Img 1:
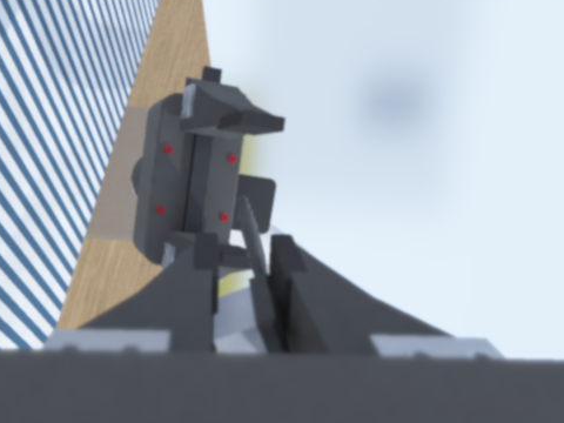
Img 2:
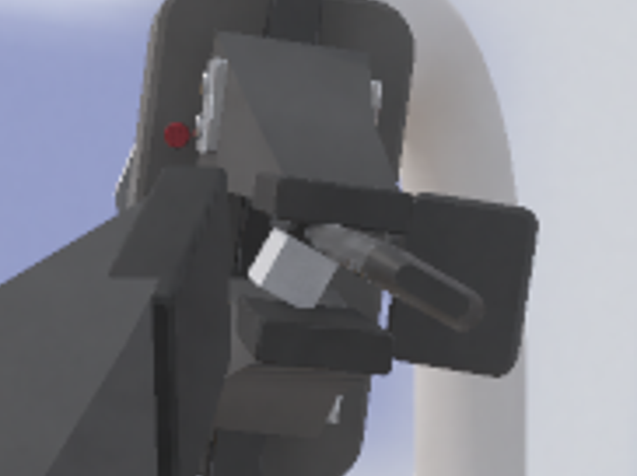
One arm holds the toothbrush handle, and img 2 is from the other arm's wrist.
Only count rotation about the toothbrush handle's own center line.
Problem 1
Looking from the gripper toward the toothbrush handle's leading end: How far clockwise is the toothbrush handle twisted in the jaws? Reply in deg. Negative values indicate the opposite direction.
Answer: -22.5
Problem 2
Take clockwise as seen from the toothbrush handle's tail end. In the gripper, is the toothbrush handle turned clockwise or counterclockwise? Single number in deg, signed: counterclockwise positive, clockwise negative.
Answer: +22.5
